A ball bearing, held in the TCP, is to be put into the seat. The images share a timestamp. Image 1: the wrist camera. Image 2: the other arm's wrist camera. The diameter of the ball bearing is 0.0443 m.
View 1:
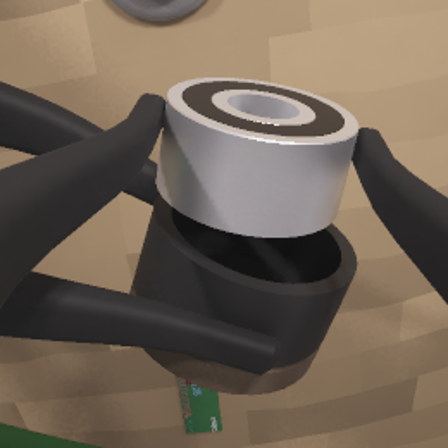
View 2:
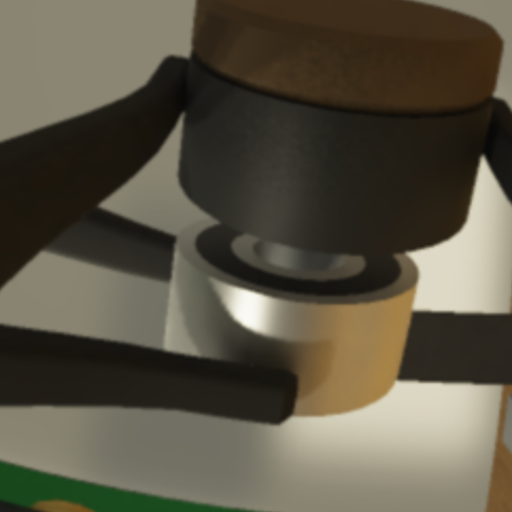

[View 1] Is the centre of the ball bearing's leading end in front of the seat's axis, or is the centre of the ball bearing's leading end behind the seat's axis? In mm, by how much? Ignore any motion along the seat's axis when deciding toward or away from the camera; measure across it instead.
3.9 mm in front
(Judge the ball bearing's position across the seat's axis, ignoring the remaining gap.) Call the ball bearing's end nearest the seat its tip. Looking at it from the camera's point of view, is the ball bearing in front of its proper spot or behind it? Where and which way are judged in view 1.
front
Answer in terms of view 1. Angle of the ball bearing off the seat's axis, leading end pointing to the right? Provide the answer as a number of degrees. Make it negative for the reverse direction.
+7.3
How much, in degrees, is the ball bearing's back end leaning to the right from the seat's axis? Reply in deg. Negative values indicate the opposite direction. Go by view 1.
-7.3
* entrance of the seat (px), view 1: (257, 230)
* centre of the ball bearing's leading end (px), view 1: (248, 190)
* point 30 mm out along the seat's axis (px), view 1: (296, 122)
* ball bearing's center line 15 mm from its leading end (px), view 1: (259, 132)
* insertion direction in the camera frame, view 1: [-0.26, 0.92, 0.27]
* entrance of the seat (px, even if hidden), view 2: (324, 186)
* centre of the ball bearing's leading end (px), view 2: (298, 253)
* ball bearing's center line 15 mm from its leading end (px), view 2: (286, 326)
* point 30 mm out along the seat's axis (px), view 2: (300, 322)
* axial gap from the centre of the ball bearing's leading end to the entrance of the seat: 11.3 mm
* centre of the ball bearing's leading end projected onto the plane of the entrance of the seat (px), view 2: (307, 197)
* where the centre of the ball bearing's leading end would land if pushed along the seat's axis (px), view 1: (234, 229)
